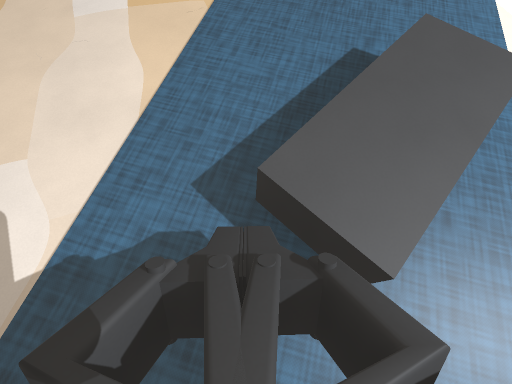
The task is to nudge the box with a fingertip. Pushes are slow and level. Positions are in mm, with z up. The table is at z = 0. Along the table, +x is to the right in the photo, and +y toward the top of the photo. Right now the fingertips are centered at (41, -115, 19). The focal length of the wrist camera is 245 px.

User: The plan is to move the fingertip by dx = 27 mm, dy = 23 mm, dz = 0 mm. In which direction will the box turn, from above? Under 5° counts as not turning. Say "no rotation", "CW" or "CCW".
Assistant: no rotation

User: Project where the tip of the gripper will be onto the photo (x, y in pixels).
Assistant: (315, 192)

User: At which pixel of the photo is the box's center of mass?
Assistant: (396, 130)

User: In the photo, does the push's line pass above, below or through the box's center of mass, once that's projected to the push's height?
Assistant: Through it
